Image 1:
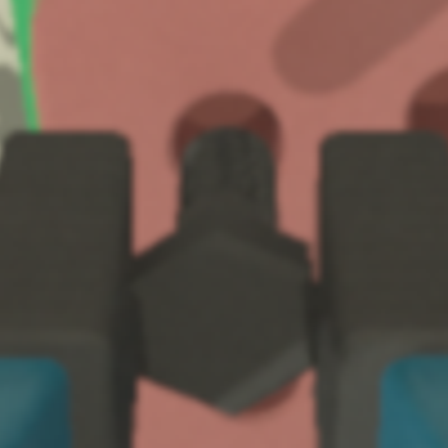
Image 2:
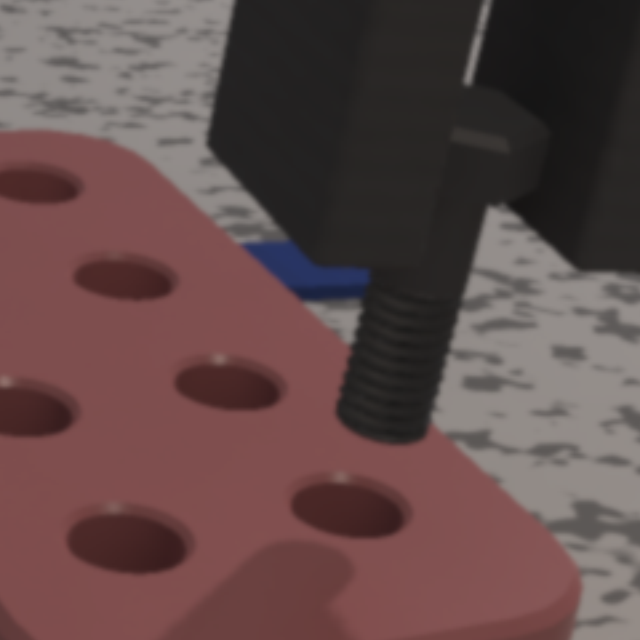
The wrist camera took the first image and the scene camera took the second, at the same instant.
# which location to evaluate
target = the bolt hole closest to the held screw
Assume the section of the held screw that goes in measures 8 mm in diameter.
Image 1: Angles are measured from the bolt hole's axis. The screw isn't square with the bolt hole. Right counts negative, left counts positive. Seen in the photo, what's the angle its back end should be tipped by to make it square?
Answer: -4°
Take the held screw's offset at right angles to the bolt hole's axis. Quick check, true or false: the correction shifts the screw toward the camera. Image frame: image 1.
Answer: False
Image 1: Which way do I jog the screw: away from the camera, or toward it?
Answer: away
